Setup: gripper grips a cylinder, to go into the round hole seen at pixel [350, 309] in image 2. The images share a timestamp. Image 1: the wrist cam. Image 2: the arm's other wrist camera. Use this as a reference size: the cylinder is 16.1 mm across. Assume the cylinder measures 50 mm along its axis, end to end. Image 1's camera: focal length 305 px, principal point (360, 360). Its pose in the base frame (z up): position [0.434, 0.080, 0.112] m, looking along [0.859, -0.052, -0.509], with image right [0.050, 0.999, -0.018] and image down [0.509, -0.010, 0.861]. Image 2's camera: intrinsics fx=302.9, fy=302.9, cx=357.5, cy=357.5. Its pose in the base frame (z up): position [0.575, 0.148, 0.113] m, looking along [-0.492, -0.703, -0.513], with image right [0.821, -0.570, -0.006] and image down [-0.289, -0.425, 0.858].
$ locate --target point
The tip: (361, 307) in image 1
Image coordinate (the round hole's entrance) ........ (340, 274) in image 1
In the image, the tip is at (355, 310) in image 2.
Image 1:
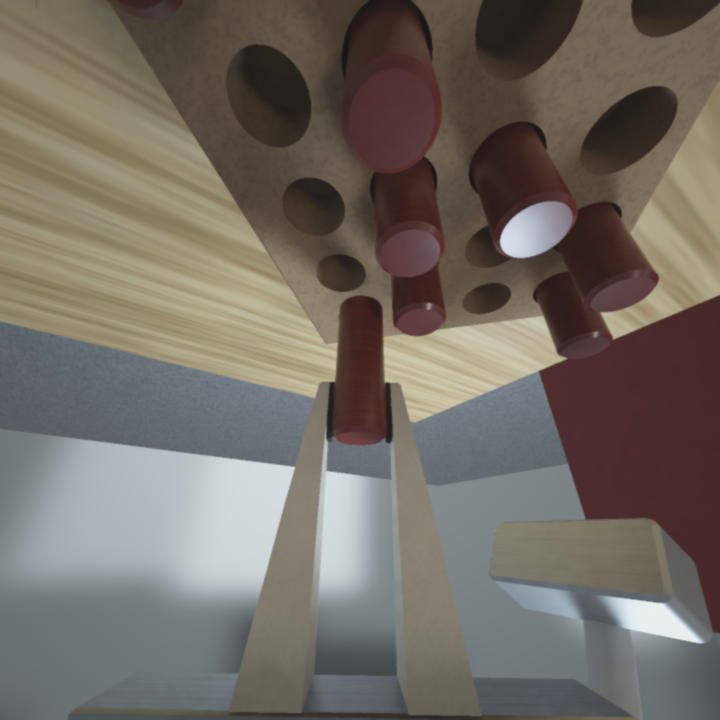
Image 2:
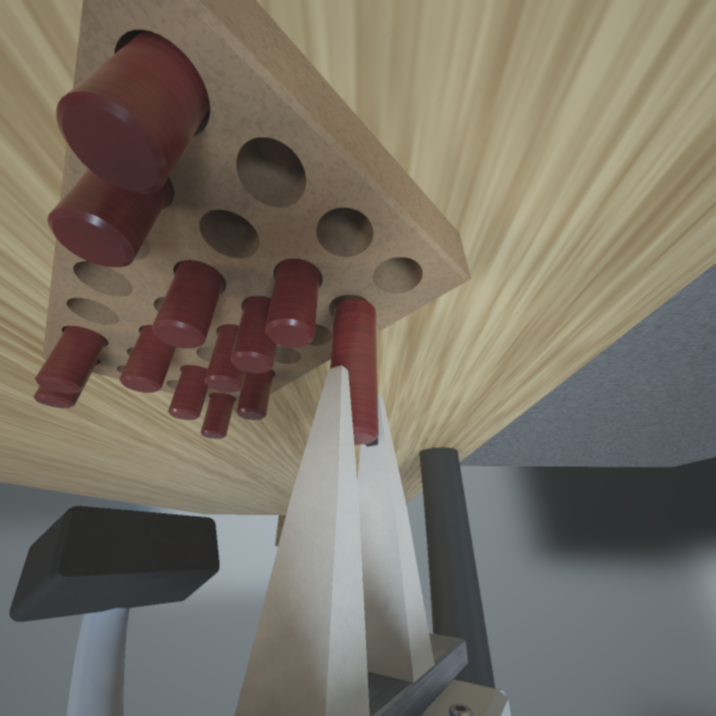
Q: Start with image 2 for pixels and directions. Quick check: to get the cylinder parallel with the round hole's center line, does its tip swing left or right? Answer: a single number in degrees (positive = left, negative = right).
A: 0

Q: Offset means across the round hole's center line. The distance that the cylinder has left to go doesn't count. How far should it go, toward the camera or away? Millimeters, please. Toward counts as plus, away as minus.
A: -10.6 mm

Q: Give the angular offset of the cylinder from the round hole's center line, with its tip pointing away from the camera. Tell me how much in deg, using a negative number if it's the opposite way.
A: 0

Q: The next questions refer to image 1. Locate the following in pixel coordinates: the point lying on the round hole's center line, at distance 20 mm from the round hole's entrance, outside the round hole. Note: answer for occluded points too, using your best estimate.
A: (337, 317)

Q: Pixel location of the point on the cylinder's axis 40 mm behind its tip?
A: (359, 408)

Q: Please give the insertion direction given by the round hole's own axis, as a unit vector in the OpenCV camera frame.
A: [0.02, -0.86, 0.51]

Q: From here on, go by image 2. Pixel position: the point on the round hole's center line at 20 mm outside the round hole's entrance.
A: (349, 348)

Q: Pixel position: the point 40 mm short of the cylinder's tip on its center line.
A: (352, 409)

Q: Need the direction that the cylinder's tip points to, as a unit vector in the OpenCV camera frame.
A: [0.01, -0.86, 0.51]

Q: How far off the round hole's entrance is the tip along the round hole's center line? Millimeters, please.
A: 9.3 mm

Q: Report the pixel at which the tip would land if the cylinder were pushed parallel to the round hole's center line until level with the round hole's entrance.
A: (355, 292)

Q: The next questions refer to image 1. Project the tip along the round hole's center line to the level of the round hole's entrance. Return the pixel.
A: (361, 289)
